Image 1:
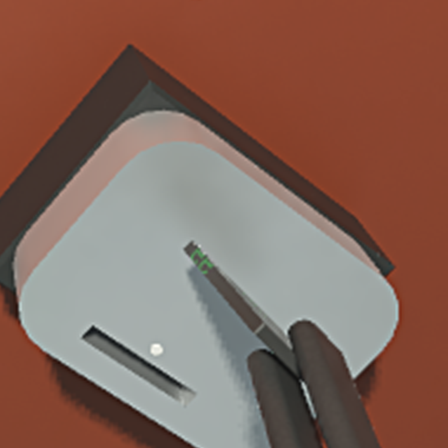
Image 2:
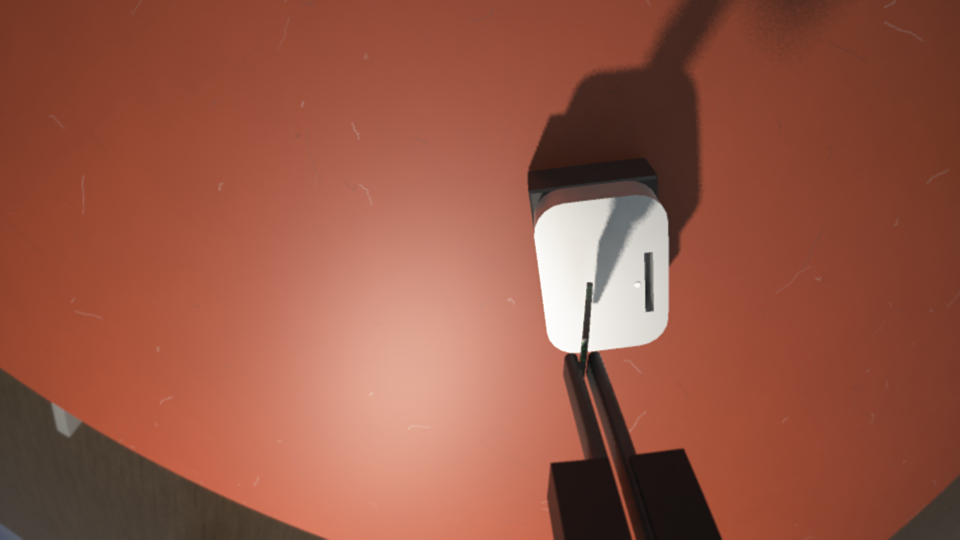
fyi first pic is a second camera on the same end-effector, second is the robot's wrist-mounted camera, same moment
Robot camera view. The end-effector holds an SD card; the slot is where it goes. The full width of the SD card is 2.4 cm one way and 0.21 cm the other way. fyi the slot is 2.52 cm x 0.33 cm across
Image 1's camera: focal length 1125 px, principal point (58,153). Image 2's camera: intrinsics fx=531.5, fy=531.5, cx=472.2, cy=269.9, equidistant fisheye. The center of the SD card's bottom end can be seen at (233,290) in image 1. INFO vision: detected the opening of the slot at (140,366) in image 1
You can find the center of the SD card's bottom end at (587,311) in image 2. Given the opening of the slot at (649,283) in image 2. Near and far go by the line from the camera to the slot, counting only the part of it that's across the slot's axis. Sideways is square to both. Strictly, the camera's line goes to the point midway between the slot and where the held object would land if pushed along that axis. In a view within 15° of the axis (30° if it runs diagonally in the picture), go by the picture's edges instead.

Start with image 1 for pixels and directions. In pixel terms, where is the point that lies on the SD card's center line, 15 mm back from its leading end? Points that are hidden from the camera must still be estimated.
(266,328)

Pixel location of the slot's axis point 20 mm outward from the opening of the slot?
(161,435)

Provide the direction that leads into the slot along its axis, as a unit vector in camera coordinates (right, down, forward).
[-0.11, -0.39, 0.92]

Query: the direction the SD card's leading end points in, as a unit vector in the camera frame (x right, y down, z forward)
[-0.20, -0.28, 0.94]

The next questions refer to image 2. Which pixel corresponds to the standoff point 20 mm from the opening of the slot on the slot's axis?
(661,313)

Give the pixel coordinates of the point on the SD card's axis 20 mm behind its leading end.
(584,346)

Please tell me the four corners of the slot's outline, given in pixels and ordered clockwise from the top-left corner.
(643,252), (653,251), (653,311), (645,312)

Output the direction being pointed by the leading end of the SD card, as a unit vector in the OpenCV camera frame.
[0.22, -0.49, 0.84]

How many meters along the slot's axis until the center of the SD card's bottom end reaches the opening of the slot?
0.0096 m

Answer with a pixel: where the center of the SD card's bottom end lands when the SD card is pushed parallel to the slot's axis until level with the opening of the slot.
(584,296)

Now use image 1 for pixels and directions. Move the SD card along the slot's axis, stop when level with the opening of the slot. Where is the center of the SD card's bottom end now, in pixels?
(219,262)

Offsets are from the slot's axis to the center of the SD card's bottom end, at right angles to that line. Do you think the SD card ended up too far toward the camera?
Yes

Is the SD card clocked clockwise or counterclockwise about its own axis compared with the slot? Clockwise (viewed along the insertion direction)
clockwise

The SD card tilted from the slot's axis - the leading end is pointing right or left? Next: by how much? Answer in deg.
left, 7°

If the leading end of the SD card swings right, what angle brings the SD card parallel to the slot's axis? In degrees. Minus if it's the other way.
7

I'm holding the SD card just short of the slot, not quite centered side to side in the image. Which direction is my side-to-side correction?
Leftward.

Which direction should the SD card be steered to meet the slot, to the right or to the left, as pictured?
It should be steered to the left.

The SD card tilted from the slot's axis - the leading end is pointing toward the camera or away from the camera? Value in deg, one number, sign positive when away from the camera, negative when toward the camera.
4

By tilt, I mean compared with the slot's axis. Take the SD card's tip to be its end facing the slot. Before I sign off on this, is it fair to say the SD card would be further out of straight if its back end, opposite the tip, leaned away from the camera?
No
